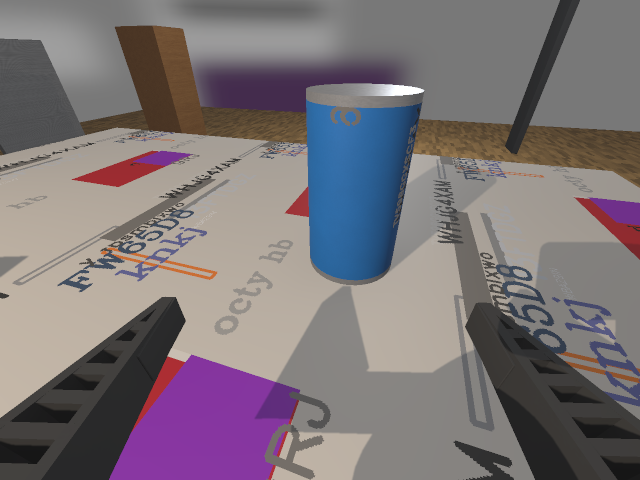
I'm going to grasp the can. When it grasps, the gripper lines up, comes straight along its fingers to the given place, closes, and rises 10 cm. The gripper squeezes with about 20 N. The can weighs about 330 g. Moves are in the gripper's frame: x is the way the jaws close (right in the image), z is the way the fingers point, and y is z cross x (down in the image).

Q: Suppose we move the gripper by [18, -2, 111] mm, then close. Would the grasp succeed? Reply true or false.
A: true

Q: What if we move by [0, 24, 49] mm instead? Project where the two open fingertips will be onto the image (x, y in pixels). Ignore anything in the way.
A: [231, 270] and [418, 273]

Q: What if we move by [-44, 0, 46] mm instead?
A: [137, 237] and [342, 240]
